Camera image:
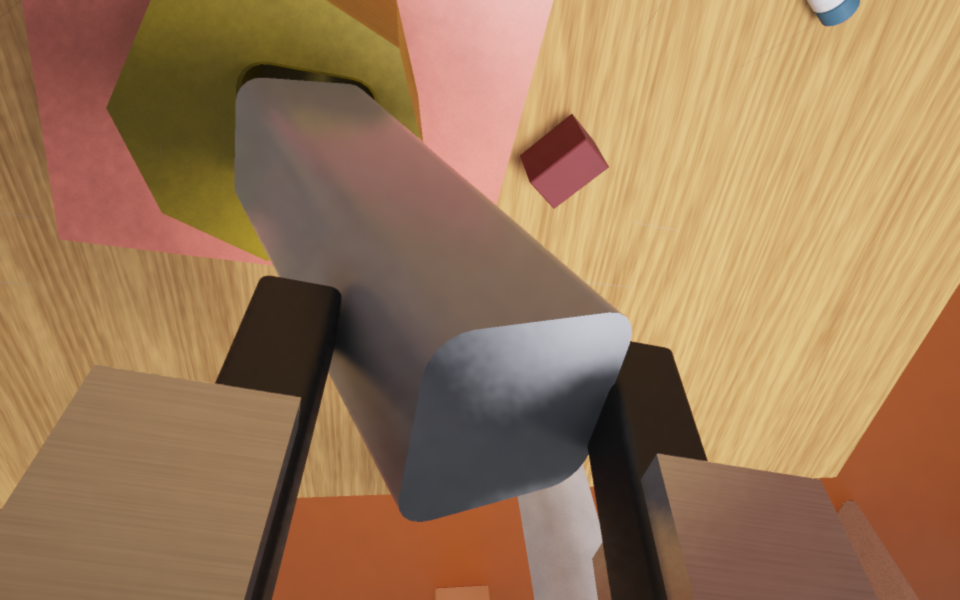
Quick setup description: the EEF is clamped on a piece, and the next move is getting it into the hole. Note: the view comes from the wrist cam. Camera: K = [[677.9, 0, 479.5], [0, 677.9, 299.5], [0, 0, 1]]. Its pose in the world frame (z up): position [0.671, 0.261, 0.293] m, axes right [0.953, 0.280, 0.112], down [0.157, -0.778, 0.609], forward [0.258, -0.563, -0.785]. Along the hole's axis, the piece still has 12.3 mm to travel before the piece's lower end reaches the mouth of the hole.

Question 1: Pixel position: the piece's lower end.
(302, 146)
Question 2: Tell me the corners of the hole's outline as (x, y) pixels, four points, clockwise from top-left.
(240, 60), (379, 86), (362, 201), (237, 183)
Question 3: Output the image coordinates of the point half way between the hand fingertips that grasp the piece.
(467, 339)
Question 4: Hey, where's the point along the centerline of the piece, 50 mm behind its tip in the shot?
(372, 235)
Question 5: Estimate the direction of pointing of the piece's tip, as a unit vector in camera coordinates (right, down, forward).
[-0.47, -0.52, 0.72]
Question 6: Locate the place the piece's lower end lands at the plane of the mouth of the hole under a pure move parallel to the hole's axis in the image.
(307, 126)
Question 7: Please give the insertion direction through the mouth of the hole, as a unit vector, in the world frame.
[0.00, 0.00, -1.00]
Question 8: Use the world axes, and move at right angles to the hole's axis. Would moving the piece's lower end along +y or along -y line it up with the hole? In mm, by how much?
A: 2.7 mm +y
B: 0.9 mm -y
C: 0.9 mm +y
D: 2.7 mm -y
D
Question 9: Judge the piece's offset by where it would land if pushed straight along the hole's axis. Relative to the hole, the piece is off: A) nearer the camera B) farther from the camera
A
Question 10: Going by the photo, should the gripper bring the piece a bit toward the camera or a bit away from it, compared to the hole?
A bit away from the camera, 2.7 mm.
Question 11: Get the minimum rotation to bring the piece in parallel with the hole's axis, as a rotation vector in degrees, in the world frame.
[8, -20, 0]
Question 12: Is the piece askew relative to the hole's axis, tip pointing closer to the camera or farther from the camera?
farther
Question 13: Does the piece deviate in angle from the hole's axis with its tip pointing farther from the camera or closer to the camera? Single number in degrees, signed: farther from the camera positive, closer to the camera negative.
9
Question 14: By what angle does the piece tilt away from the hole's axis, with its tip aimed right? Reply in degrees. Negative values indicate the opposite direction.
-19
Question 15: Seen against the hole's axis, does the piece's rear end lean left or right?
right
